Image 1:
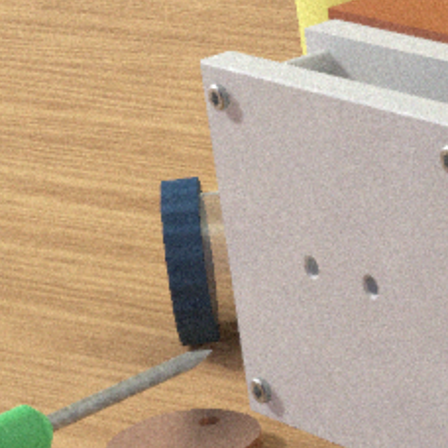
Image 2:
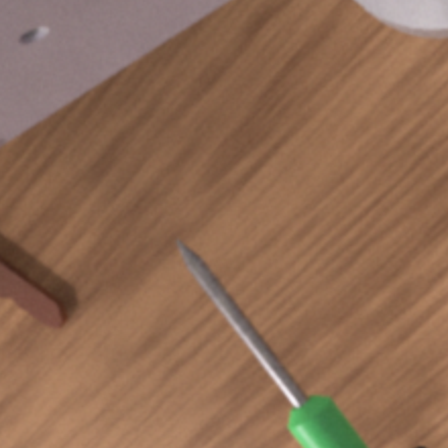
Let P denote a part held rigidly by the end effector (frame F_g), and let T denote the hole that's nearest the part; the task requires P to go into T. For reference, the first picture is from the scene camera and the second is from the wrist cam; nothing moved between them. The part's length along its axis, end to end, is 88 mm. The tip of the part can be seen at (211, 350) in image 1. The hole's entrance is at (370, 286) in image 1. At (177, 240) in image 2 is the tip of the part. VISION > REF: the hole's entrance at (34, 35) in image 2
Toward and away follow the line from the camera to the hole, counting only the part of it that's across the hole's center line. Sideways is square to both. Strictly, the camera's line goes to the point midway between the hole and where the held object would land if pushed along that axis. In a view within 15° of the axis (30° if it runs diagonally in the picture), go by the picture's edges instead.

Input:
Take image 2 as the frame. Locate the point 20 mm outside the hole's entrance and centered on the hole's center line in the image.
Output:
(125, 170)

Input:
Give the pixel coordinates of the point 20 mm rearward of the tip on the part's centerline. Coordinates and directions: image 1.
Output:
(106, 398)

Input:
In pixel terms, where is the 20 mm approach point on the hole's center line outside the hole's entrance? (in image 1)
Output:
(269, 324)

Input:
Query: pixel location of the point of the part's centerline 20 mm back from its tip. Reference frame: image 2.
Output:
(259, 347)

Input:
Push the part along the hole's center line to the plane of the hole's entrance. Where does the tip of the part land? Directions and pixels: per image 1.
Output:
(372, 289)

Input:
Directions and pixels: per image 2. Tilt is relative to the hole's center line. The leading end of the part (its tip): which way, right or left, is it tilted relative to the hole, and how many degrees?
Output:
Left, 4°

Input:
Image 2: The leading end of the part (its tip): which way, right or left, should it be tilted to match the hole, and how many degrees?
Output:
Right, 4°

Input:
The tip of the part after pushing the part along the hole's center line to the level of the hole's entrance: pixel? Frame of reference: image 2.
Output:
(38, 34)

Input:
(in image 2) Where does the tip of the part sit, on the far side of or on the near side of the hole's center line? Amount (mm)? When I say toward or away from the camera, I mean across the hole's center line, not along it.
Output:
0.3 mm to the far side

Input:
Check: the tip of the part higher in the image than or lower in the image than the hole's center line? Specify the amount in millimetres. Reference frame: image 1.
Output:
0.5 mm lower

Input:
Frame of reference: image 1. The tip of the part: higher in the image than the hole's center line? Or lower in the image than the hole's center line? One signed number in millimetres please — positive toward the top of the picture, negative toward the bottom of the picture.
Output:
-0.5
